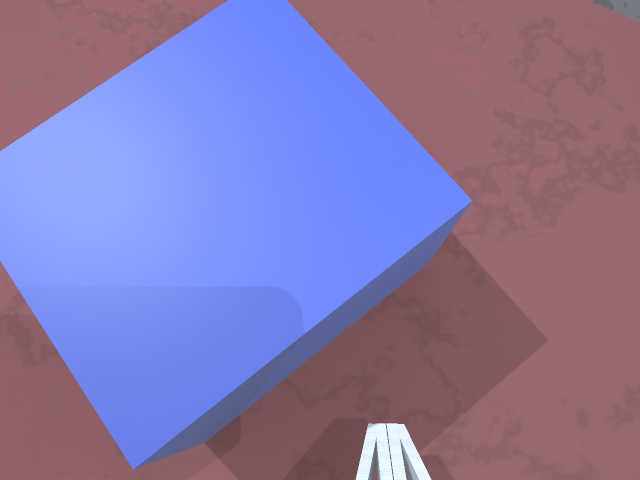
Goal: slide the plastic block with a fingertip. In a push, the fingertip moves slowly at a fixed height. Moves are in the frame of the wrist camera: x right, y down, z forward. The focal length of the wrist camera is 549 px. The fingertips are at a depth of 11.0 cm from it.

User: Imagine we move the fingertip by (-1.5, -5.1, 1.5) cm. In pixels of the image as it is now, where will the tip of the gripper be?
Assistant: (313, 186)

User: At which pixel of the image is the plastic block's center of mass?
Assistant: (231, 230)

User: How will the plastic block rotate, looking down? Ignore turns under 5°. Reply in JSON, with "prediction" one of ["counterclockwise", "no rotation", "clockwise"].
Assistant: {"prediction": "counterclockwise"}
